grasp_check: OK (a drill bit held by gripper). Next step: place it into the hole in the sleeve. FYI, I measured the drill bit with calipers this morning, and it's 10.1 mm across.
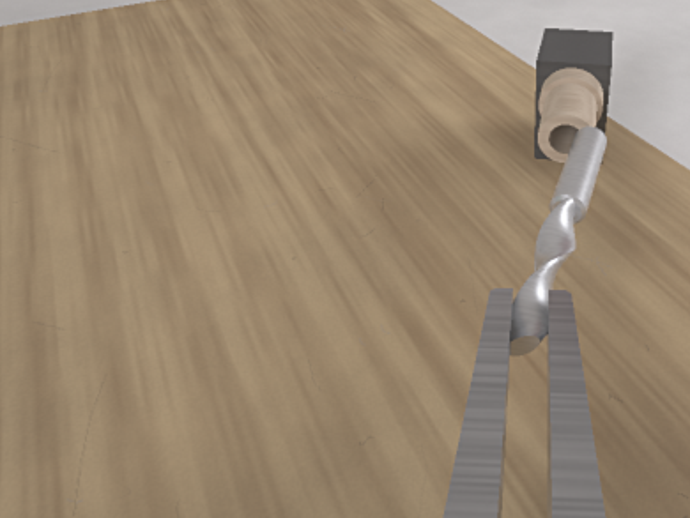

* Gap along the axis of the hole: 2.4 mm
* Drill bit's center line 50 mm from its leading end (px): (556, 243)
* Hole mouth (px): (566, 139)
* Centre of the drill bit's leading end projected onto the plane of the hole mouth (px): (591, 134)
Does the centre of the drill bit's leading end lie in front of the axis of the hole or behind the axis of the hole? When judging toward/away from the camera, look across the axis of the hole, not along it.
In front
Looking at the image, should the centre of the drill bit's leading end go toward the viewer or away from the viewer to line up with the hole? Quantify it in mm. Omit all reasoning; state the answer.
Away, 2.8 mm
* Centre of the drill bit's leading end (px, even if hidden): (591, 138)
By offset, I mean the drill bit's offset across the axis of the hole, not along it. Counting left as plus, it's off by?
-7.9 mm
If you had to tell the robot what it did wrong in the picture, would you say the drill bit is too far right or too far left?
I'd say it's too far right.
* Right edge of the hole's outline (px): (583, 141)
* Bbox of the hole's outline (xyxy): [548, 124, 583, 154]
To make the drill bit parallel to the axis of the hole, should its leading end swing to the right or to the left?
Left
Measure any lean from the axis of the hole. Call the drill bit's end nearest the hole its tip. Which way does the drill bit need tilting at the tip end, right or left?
Left
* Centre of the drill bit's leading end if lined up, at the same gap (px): (565, 143)
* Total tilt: 8°
